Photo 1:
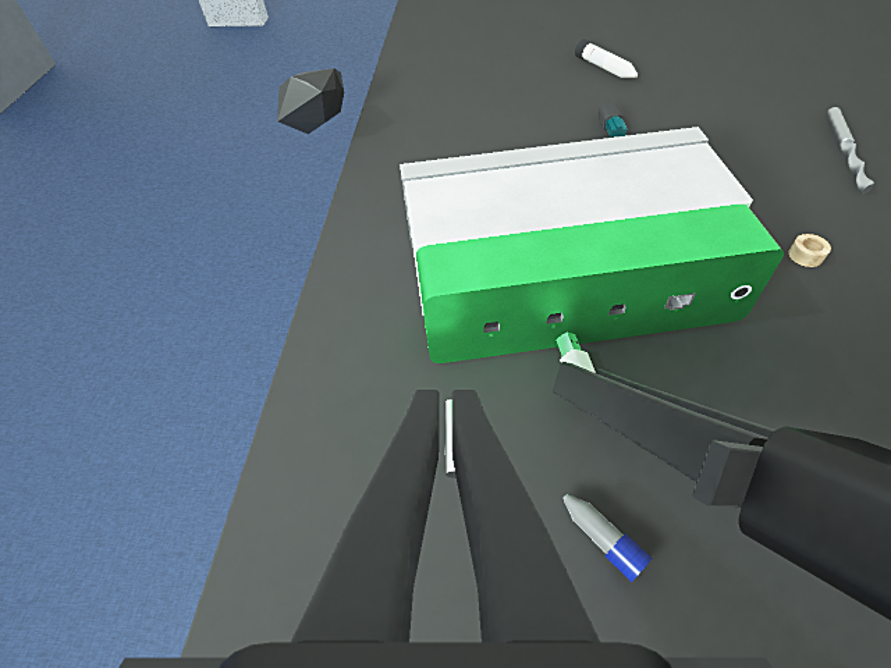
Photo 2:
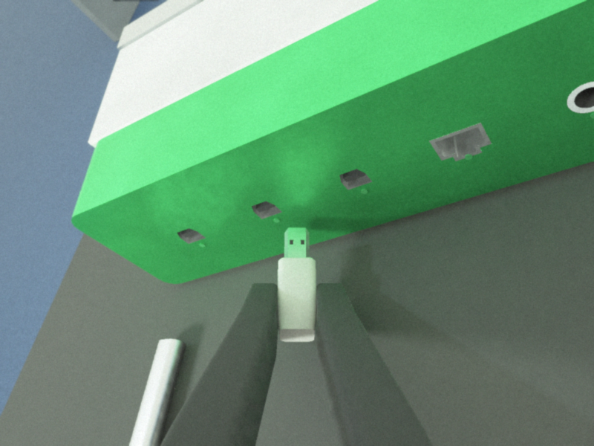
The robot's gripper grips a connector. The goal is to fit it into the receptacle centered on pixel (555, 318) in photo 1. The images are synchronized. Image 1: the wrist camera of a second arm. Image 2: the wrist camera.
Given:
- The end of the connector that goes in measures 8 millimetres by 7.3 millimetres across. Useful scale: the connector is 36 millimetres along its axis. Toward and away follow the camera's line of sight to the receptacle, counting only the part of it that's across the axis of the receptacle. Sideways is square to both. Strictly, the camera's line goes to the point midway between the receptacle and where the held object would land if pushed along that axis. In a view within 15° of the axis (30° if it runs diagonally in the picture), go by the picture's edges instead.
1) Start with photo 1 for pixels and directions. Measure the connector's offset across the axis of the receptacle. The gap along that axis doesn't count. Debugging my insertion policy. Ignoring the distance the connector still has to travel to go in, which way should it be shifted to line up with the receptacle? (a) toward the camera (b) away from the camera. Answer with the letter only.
a
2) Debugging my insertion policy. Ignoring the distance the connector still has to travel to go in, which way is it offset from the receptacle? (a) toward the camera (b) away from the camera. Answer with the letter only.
b
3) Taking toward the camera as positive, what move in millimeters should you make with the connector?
12 mm
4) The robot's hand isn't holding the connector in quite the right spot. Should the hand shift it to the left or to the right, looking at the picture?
It should shift it to the left.
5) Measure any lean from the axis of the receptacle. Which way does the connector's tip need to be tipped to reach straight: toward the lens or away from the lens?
Away from the lens, by 3°.
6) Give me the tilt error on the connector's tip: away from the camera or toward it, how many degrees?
Toward the camera, 3°
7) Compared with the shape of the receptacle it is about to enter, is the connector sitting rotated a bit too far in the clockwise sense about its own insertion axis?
Yes
